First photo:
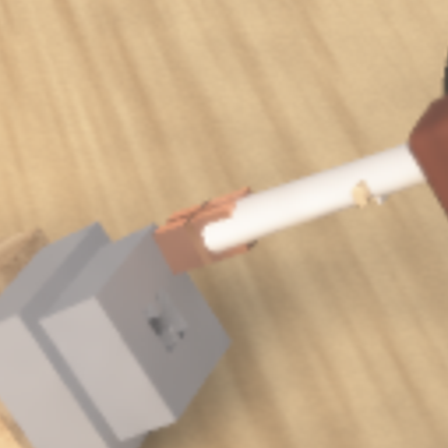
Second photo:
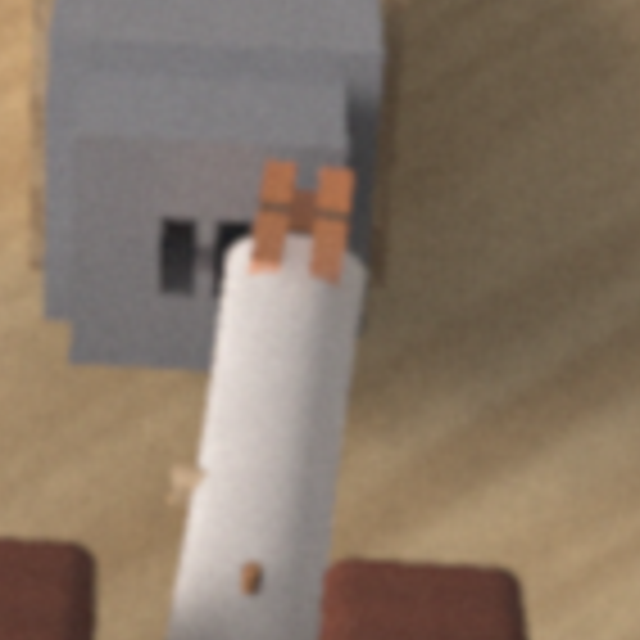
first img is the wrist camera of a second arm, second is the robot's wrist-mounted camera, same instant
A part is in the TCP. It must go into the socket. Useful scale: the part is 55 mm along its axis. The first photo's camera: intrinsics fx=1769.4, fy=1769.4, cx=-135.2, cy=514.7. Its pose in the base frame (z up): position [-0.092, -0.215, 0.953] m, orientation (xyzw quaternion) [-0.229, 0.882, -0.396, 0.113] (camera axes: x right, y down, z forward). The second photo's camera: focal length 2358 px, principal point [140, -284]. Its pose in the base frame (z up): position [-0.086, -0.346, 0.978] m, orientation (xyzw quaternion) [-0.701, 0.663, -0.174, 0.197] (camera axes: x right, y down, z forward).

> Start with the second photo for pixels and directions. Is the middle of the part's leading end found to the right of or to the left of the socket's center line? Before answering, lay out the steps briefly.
Tip at [305, 199], socket at [204, 258]
Gap along the axis ≈ 1.7 mm
Pushed straight in, it lands at [305, 181]
Its miss has a component of 99.1 px right
Scale that way ≈ 19.35 px/mm
Offset = 99.1 / 19.35 = 5.1 mm
So: Right
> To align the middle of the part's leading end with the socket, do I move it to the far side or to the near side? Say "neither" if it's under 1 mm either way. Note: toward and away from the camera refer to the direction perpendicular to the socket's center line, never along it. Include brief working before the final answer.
The second photo: tip at [305, 199], socket at [204, 258]
The first photo: tip at [173, 244], socket at [165, 320]
Let g be the gap along the axis, d the offset away from the second photo's camera, and s the offset to the right in the second photo
s ≈ 5.1 mm
In the second photo it looks -3.3 mm out along the axis: 0.54 g + 0.84 d - 0.03 s = -3.3
In the first photo it looks 3.2 mm out along the axis: 0.82 g + 0.2 d + 0.53 s = 3.2
Solving: g = 1.8 mm, d = -4.9 mm
So: Far side
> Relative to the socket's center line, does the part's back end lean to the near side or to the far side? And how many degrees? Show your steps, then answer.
If it were straight, the part would be seen about 31° from end-on
It's seen about 35° from end-on
Its back end leans 35 - 31 = 4° to the far side, so its tip points to the near side
So: Far side, 4°
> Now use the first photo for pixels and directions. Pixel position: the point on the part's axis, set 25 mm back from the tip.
[407, 165]
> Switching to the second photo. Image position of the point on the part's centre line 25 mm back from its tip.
[257, 546]
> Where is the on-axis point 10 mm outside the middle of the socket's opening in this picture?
[198, 372]
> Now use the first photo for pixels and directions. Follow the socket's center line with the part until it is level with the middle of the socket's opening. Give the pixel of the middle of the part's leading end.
[158, 250]
